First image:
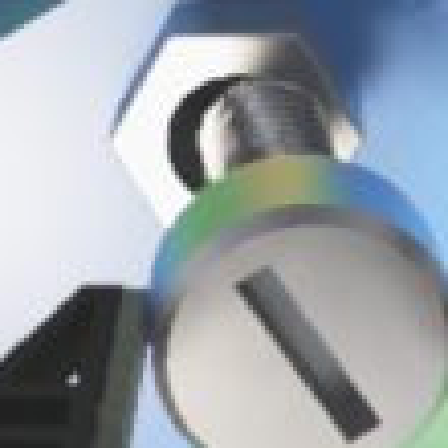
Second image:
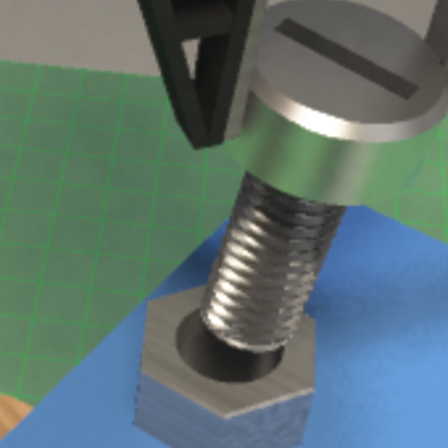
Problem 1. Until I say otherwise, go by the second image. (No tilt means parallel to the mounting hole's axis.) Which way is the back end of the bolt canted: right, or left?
It's canted right.

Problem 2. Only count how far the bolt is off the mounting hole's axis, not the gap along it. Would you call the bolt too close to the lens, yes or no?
No

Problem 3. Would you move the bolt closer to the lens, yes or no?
Yes

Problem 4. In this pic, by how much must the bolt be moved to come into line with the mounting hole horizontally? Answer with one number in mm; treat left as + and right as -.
+1.5 mm

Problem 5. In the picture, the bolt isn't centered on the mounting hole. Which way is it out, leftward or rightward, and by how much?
Rightward, 1.5 mm
